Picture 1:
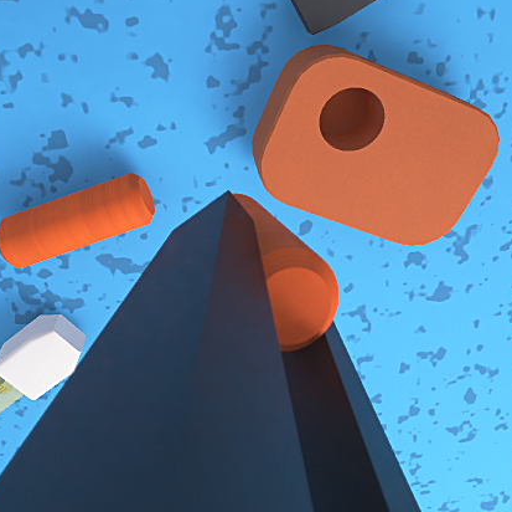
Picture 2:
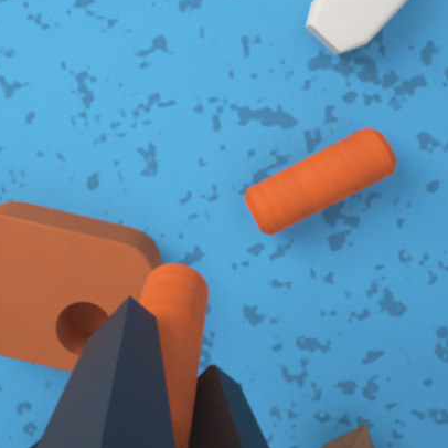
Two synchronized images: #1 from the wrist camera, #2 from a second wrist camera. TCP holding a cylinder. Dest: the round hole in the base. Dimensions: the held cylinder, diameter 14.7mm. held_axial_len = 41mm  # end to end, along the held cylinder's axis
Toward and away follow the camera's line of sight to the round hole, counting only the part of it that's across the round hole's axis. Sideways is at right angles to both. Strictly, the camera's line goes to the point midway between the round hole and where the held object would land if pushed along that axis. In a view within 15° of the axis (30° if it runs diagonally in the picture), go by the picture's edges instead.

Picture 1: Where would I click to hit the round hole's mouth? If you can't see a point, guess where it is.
x=352, y=120
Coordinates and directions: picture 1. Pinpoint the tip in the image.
x=231, y=225
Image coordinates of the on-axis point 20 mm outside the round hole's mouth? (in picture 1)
x=380, y=148
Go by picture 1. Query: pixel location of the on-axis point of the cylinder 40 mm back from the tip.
x=290, y=303
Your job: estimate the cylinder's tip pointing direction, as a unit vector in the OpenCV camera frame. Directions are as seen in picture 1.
[-0.18, -0.12, 0.98]
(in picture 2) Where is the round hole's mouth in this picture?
x=84, y=329
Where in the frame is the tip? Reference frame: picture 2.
x=177, y=285
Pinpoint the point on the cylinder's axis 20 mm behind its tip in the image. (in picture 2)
x=162, y=349
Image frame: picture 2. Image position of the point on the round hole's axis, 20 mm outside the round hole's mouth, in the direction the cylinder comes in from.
x=63, y=370
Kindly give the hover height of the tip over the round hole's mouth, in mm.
20 mm
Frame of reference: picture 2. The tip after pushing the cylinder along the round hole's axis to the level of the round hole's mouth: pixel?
x=181, y=255
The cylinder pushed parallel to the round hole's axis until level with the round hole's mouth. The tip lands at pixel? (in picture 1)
x=226, y=187
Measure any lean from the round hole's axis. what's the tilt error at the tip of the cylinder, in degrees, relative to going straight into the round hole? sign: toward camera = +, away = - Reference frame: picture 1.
-8°
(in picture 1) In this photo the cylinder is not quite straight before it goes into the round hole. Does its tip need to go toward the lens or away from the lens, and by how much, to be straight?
Toward the lens, 8°
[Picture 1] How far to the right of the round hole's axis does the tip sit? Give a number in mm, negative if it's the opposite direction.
-35
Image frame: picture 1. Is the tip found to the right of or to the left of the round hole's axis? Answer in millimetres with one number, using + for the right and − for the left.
-35
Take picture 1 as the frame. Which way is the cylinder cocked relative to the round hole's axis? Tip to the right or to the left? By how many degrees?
Left, 13°
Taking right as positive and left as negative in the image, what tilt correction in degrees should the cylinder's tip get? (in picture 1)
13°
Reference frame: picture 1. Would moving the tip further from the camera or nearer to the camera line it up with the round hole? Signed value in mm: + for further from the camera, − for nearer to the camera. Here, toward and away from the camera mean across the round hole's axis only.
-1
